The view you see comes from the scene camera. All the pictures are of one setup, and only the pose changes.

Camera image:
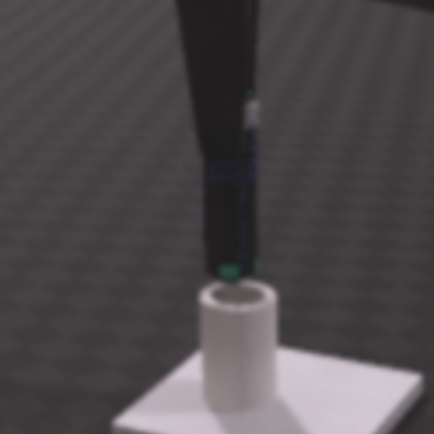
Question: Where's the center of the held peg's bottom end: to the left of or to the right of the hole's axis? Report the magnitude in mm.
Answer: 1 mm left

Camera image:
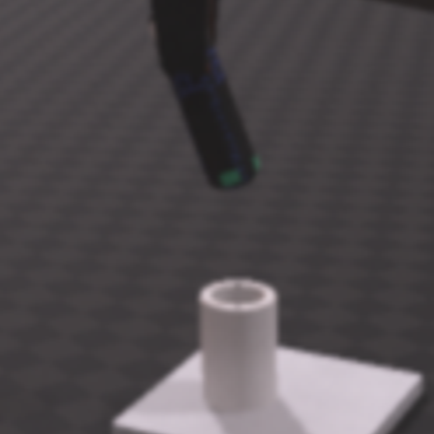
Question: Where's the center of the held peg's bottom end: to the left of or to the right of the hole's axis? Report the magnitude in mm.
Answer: 0 mm

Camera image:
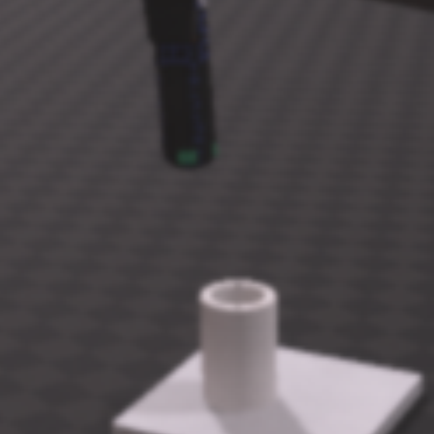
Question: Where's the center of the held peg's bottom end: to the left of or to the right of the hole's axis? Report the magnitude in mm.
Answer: 9 mm left

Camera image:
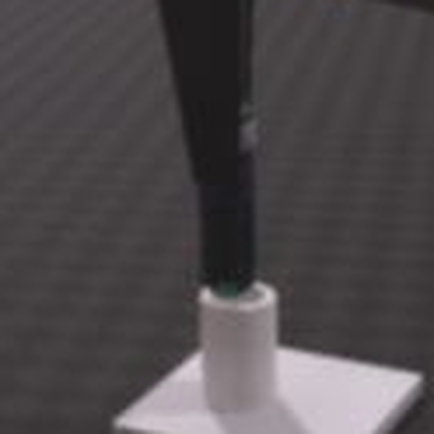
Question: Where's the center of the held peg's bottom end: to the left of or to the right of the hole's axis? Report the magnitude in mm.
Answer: 2 mm left

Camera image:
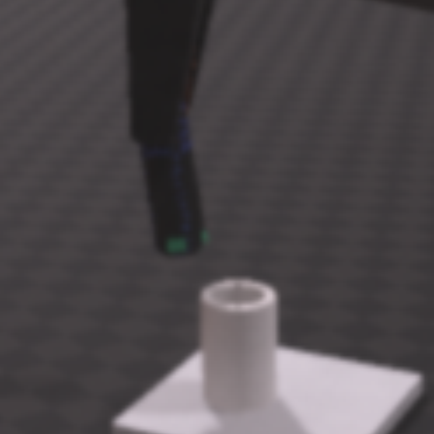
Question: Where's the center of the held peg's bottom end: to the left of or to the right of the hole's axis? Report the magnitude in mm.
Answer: 11 mm left

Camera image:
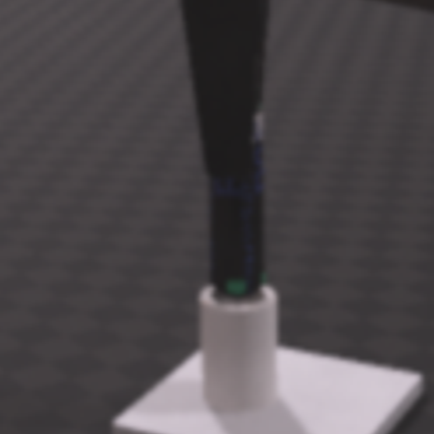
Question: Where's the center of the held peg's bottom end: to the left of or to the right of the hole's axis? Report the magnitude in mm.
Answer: 0 mm

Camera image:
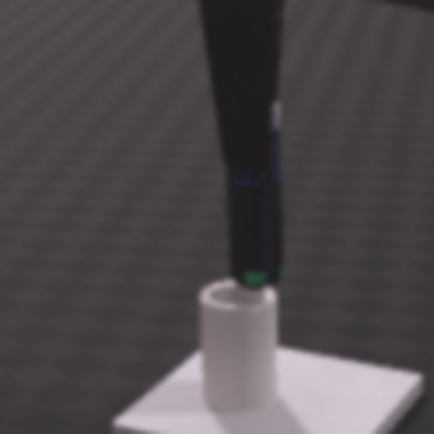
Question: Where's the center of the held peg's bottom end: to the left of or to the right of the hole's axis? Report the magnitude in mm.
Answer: 4 mm right

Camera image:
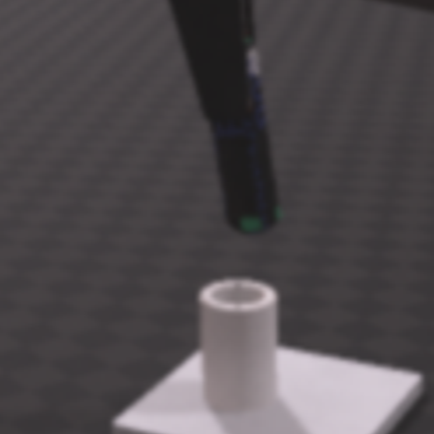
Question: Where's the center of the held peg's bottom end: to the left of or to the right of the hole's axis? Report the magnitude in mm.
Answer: 4 mm right
